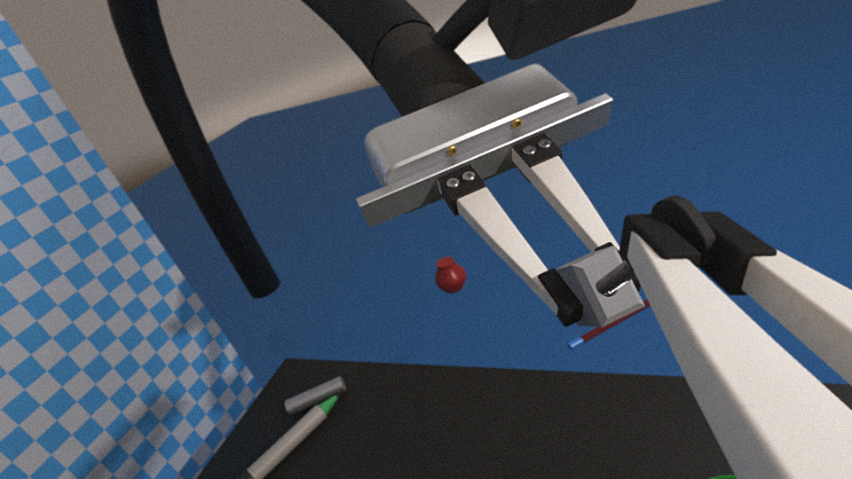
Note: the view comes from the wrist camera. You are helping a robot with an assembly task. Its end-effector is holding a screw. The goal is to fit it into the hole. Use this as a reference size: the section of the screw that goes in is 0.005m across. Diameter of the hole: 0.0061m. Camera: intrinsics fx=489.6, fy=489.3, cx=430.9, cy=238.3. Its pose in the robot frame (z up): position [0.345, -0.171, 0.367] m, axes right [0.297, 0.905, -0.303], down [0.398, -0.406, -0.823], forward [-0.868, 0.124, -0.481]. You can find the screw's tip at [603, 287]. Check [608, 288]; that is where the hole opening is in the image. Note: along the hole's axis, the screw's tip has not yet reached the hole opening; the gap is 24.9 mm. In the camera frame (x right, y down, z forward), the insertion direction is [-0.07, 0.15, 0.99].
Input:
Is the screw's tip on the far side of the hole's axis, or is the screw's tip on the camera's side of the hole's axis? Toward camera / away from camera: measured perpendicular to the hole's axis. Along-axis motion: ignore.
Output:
camera's side

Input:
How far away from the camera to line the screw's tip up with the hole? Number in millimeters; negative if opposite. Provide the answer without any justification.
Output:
12.5

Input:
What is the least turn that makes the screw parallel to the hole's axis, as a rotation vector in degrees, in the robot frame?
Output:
[6, 12, -8]

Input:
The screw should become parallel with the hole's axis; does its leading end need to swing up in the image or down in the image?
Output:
up

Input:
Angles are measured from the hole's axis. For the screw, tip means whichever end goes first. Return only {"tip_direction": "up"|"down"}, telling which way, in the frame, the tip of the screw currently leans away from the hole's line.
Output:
{"tip_direction": "down"}

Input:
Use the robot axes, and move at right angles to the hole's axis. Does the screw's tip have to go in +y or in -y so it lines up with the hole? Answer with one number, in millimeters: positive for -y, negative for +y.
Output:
-11.8

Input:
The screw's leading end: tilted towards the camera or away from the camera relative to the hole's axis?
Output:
towards

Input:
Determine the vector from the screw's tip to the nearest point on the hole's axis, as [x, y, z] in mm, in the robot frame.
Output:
[2.4, 11.8, -3.4]
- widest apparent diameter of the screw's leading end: 17 px
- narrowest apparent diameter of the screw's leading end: 14 px
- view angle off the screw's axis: 32°
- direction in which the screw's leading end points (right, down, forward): [-0.13, 0.40, 0.91]
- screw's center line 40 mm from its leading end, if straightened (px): [682, 277]
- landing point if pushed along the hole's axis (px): [572, 291]
